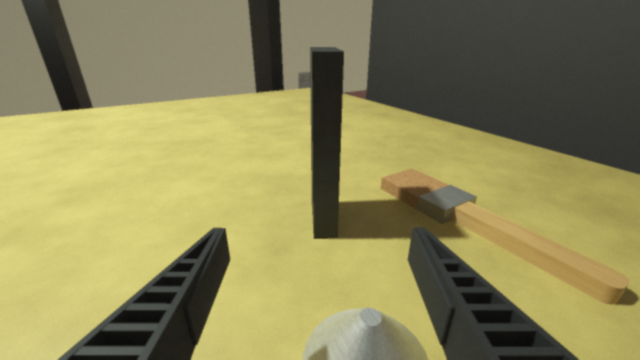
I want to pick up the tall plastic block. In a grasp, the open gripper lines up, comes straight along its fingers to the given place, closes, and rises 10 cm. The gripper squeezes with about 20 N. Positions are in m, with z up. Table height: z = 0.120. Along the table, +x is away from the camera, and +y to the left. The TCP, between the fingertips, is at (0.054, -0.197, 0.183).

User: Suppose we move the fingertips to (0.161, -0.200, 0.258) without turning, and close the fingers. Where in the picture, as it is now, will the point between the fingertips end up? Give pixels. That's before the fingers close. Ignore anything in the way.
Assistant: (325, 27)

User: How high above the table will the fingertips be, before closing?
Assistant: 0.138 m

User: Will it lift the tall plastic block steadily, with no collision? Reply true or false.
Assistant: false

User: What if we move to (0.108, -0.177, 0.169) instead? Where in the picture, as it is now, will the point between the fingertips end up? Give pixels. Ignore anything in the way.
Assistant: (284, 204)

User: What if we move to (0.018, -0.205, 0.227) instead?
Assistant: (360, 182)
